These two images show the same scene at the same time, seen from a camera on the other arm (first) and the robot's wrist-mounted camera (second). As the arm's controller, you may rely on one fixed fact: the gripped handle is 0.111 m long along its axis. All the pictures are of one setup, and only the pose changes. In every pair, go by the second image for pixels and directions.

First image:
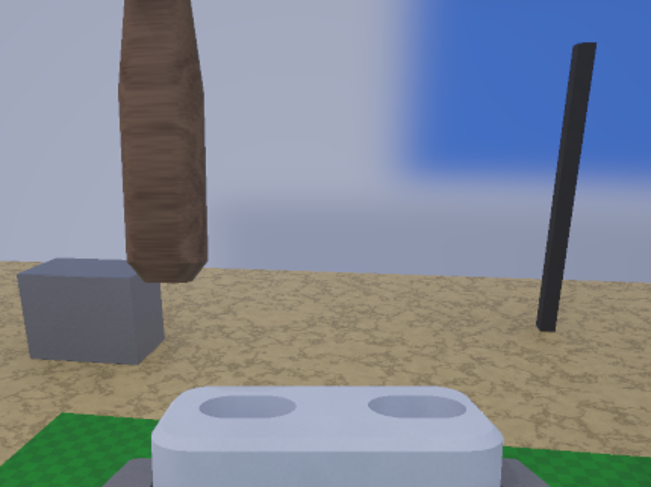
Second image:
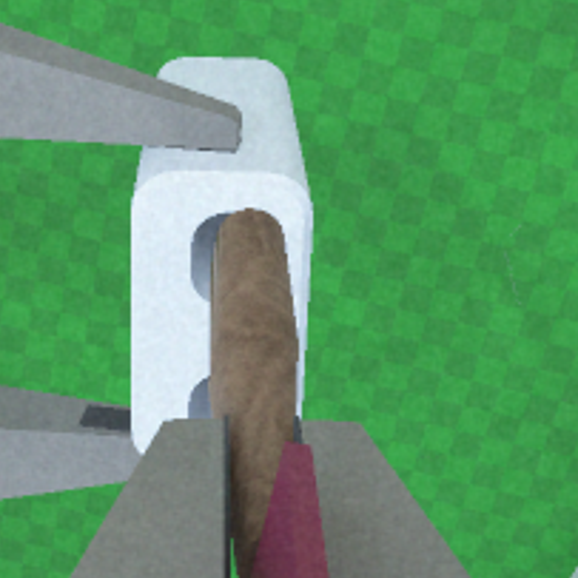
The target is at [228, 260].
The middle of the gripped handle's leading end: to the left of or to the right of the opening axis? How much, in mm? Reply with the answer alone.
3.2 mm right
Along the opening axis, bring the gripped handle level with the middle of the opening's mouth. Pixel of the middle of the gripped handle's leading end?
[242, 183]

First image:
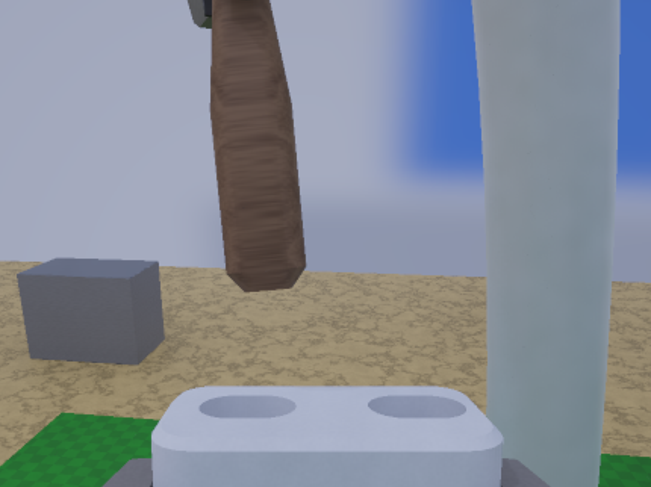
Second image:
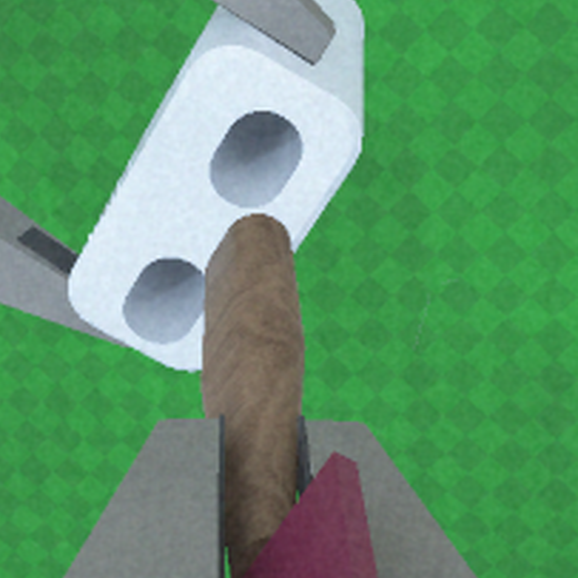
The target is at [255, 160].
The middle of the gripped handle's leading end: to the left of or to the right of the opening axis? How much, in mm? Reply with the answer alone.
2.0 mm right
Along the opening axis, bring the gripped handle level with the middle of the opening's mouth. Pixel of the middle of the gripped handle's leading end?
[260, 188]

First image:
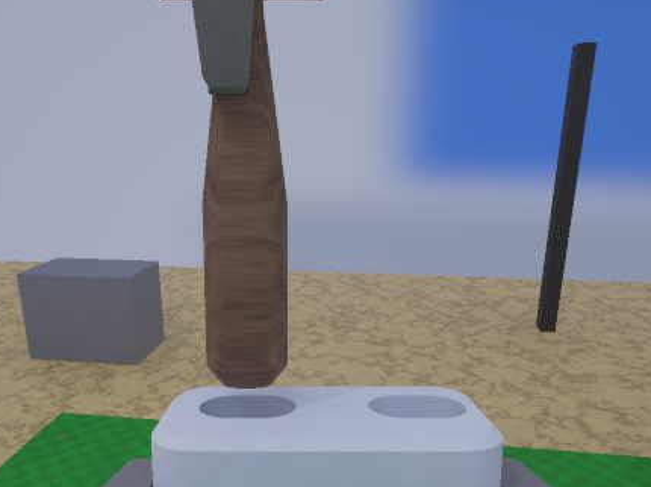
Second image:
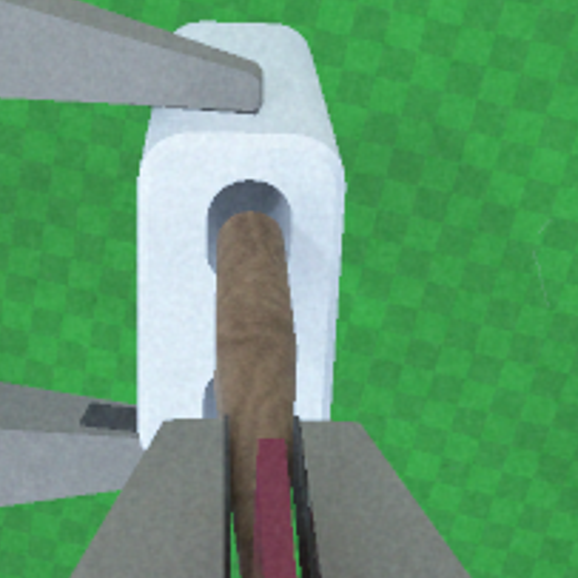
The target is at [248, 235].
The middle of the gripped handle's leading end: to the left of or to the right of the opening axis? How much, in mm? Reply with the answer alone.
0.0 mm
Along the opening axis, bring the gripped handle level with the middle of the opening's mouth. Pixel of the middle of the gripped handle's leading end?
[248, 235]

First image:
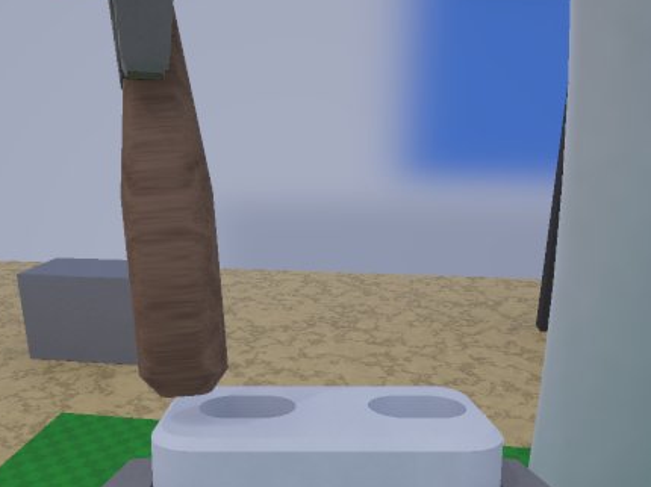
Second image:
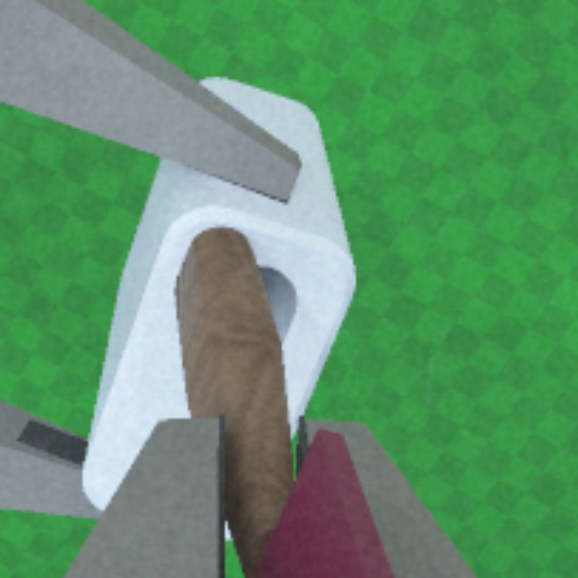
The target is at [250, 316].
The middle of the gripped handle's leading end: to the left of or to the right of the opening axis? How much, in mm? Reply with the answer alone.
6.3 mm left
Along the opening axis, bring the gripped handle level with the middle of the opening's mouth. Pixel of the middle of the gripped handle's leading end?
[211, 246]

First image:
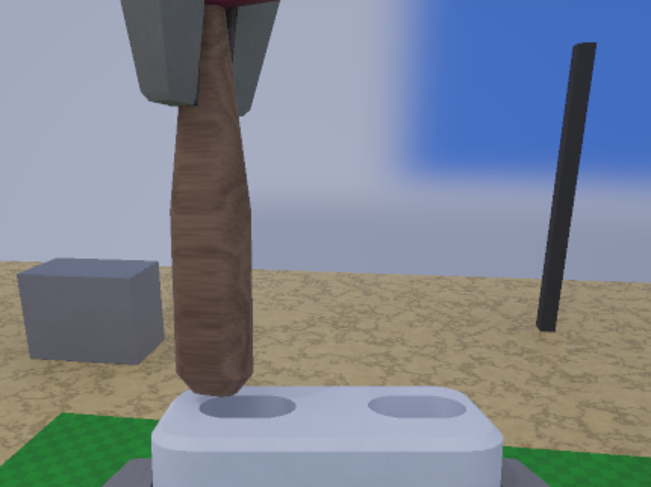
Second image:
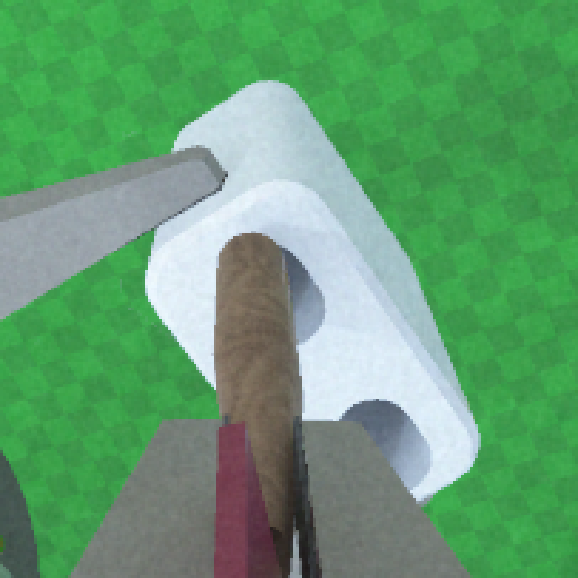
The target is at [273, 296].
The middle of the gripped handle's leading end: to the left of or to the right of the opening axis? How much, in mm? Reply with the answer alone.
2.9 mm left
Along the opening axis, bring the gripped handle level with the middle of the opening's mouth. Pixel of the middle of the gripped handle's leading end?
[254, 263]

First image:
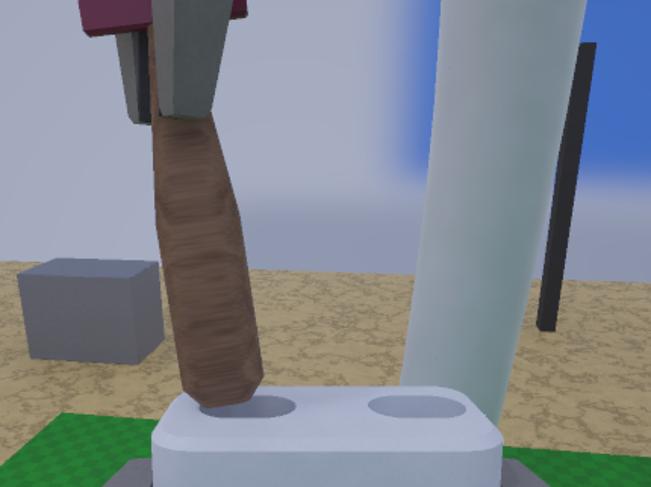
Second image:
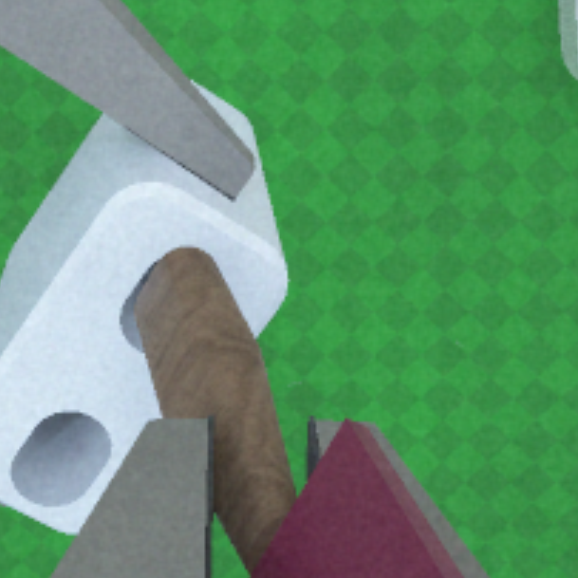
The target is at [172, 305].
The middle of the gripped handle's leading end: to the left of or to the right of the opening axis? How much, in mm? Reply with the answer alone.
0.1 mm right
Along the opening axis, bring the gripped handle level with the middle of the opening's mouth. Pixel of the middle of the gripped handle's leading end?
[173, 279]
